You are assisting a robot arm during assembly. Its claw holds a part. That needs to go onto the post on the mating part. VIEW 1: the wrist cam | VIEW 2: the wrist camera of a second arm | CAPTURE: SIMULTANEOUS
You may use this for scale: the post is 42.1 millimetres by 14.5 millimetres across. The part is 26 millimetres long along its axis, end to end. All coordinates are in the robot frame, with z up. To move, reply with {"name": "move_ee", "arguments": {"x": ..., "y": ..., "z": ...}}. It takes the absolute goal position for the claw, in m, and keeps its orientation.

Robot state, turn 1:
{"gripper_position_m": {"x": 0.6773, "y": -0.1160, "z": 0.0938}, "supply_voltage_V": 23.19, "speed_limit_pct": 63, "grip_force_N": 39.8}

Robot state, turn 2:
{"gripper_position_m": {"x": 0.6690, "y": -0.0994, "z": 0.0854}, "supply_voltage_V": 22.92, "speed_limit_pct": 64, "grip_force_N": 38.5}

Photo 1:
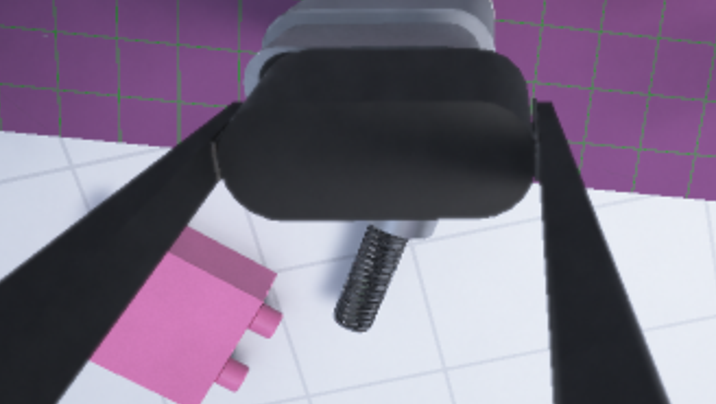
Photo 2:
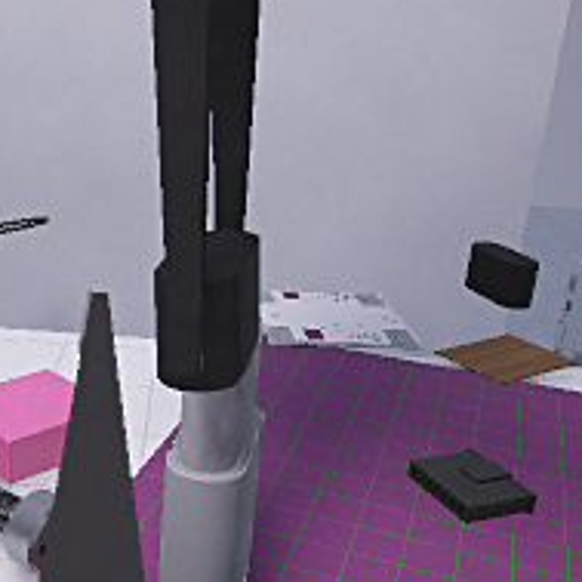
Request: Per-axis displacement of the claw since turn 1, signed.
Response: {"x": -0.0083, "y": 0.0166, "z": -0.0084}
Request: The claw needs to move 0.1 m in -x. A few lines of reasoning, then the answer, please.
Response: Now at {"x": 0.6690, "y": -0.0994, "z": 0.0854}
Move by {"x": -0.1000, "y": 0.0000, "z": 0.0000}
x: 0.6690 - 0.1000 = 0.5690
y: -0.0994 + 0.0000 = -0.0994
z: 0.0854 + 0.0000 = 0.0854
=> {"name": "move_ee", "arguments": {"x": 0.5690, "y": -0.0994, "z": 0.0854}}
